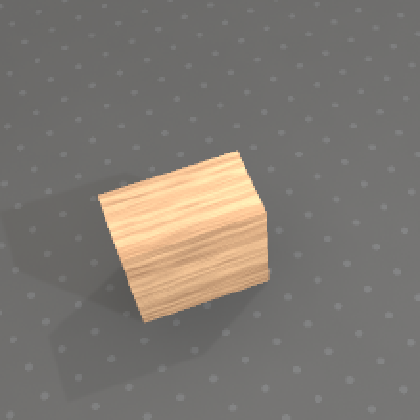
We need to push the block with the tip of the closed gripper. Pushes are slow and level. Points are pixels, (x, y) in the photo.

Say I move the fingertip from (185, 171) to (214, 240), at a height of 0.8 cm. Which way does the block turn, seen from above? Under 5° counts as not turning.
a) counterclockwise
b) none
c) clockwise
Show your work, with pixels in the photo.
In the photo, it goes mostly down.
The center of mass is at (188, 240). Projected to the push's height, it's at (193, 259).
The push's line passes right of the center of mass.
Pushing down, right of the center of mass, turns it clockwise.
Answer: c
